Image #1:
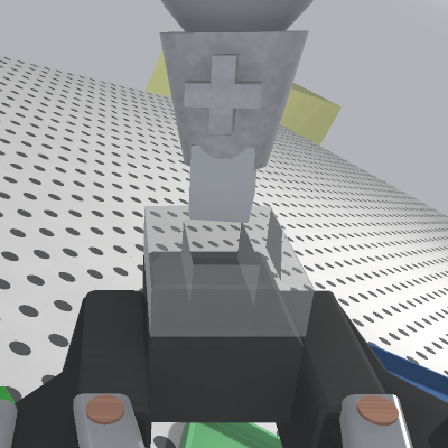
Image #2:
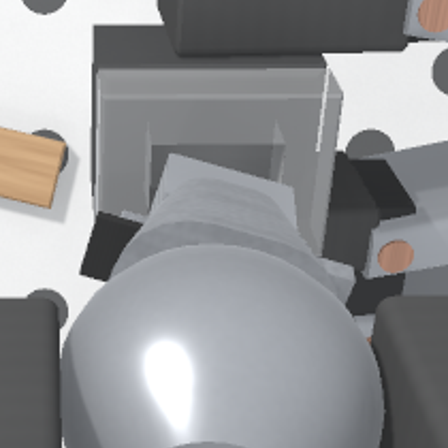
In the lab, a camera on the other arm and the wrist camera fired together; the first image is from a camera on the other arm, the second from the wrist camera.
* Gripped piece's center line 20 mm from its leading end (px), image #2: (218, 298)
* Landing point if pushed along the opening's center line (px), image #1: (220, 239)
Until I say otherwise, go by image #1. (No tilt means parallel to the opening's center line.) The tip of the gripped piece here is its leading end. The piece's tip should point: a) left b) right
a
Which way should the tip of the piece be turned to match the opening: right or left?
Left
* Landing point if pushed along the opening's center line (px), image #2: (214, 178)
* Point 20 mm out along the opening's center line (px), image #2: (241, 273)
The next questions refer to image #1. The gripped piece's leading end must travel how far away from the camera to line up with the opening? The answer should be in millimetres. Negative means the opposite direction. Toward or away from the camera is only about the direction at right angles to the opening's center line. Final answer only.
-0.2
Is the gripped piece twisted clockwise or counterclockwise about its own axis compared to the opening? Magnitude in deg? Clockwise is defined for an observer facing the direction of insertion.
14 deg clockwise
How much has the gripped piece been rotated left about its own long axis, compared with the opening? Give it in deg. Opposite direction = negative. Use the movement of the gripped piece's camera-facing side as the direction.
14
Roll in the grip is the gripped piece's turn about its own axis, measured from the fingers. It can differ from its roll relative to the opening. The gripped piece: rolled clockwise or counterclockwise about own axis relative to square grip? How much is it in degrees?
14 deg clockwise
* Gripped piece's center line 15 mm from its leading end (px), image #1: (230, 95)
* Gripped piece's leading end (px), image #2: (219, 198)
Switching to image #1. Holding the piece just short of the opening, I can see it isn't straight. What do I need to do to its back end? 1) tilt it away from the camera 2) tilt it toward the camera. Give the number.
2
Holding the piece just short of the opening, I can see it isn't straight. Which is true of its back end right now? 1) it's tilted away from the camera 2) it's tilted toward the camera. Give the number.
1
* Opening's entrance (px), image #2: (215, 180)
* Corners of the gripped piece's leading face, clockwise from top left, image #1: (202, 195), (253, 198), (247, 223), (190, 219)
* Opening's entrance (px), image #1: (219, 240)
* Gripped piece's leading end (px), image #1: (223, 208)
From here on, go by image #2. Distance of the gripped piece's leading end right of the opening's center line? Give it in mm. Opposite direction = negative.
-0.1
